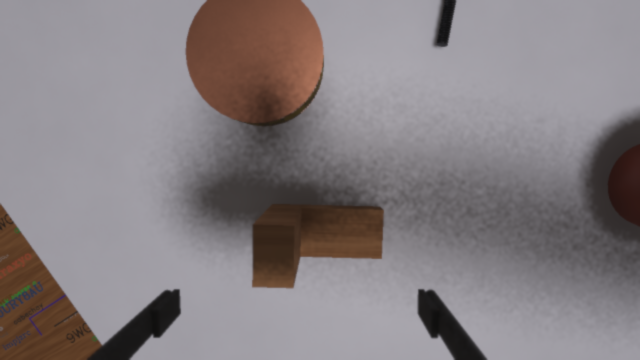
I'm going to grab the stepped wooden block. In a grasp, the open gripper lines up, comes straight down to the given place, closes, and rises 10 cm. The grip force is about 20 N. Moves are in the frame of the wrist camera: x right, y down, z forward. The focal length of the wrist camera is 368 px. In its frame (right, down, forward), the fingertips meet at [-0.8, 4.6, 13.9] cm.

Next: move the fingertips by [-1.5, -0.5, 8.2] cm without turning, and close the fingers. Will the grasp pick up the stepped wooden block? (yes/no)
yes

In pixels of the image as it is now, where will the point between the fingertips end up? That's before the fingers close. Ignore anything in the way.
[281, 247]
